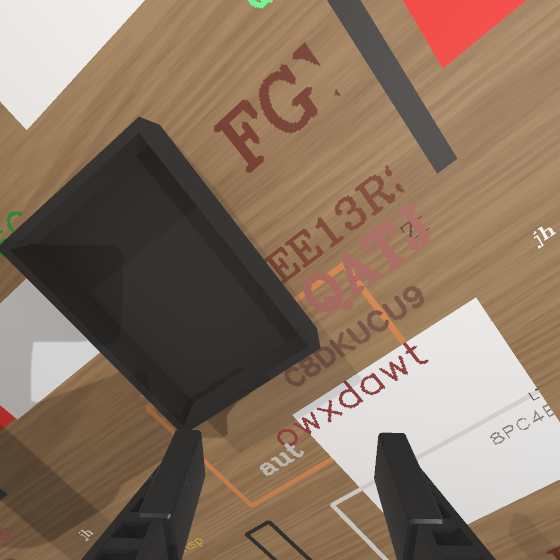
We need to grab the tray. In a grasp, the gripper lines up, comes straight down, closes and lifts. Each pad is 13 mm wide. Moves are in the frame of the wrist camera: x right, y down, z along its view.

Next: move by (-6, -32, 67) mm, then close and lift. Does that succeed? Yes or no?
Yes

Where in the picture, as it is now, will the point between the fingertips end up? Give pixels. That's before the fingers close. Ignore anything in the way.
(273, 311)
